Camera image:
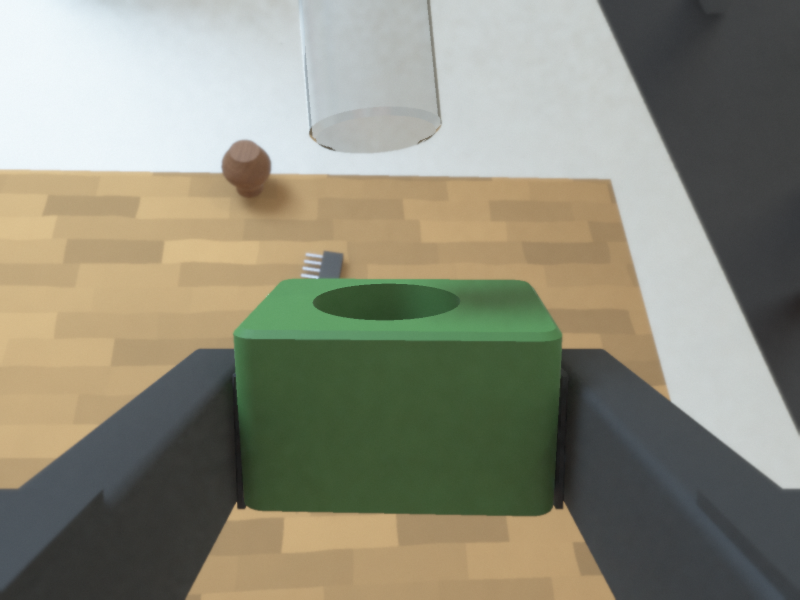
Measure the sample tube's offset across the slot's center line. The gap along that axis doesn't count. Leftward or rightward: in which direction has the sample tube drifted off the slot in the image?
Leftward
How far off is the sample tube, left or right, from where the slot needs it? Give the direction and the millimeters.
1 mm left
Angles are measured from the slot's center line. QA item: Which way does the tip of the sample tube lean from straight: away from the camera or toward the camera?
The tip leans 18.4° toward the camera.
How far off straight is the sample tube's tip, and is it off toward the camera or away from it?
18.4°, toward the camera
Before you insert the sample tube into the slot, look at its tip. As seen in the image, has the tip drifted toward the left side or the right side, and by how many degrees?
The right side, 4.4 degrees
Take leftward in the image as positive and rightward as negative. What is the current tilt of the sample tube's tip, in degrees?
-4.4°
